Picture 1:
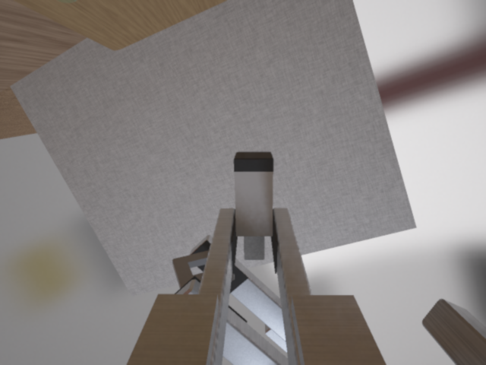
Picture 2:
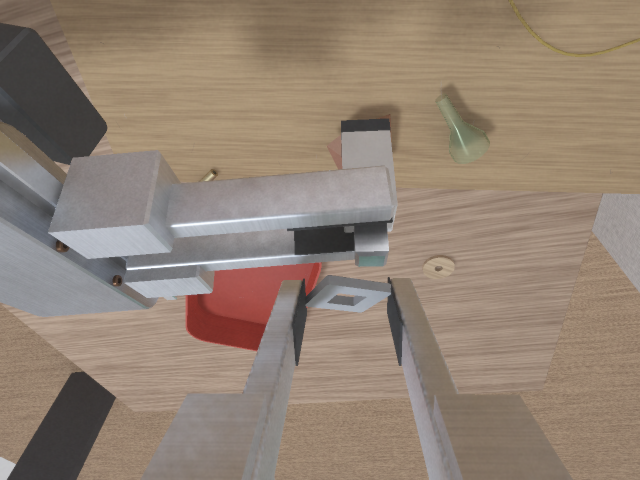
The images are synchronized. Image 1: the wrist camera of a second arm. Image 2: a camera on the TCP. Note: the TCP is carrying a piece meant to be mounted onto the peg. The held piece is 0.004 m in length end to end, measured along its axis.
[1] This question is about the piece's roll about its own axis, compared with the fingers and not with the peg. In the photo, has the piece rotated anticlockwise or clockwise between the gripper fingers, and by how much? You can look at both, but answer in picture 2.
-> It has rotated 25° clockwise between the fingers.

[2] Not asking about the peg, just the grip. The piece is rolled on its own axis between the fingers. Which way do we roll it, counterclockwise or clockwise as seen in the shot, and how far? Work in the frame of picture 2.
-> Counterclockwise, 25°

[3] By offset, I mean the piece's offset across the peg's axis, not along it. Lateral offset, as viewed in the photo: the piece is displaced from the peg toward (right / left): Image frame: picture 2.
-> Left

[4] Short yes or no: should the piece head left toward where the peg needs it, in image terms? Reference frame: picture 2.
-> No

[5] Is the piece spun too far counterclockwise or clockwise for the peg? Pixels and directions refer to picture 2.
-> Clockwise

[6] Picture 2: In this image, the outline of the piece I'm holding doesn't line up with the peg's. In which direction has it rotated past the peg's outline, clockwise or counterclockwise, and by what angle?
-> Clockwise, 25°.

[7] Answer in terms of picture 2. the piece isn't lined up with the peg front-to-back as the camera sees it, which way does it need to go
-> forward, toward the camera

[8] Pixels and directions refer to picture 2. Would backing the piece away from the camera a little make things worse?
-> Yes

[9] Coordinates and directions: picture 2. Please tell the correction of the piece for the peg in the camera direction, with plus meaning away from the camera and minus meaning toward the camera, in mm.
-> -30 mm
